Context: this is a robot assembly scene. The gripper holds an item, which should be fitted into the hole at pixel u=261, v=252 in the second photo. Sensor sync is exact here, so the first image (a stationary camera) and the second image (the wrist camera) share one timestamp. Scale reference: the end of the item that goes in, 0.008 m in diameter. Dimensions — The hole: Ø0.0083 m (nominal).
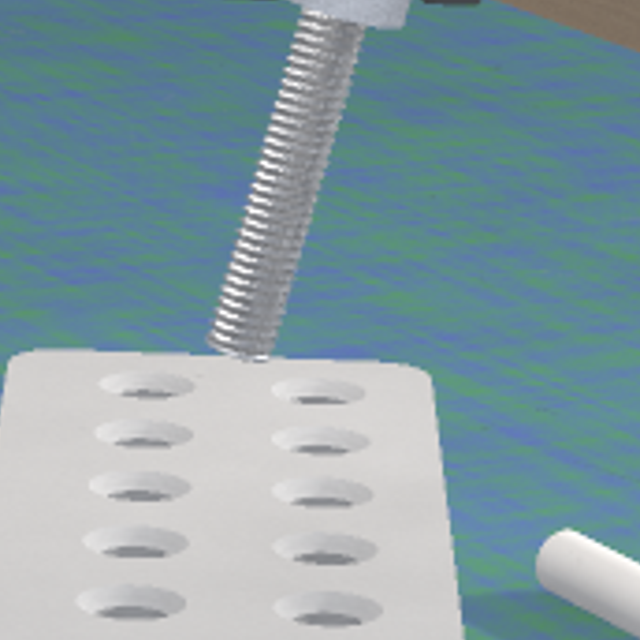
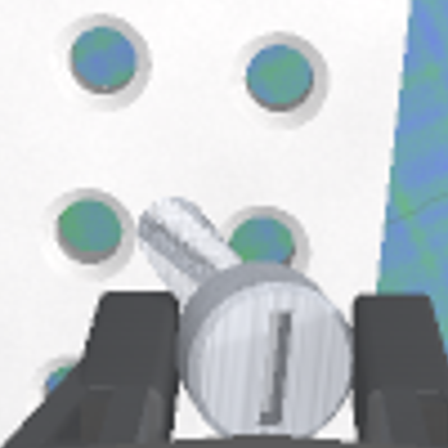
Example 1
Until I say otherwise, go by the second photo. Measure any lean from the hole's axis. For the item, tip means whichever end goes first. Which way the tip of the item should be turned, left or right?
It should be turned to the right.

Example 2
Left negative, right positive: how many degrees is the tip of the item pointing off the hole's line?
-14°

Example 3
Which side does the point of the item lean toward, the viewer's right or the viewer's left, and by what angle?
The viewer's left, 14°

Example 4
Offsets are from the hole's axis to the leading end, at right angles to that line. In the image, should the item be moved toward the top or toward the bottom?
Bottom

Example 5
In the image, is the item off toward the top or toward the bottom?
Top

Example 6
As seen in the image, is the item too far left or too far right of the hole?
Too far left

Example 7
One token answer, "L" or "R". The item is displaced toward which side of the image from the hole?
L

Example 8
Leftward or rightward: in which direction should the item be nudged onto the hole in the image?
Rightward
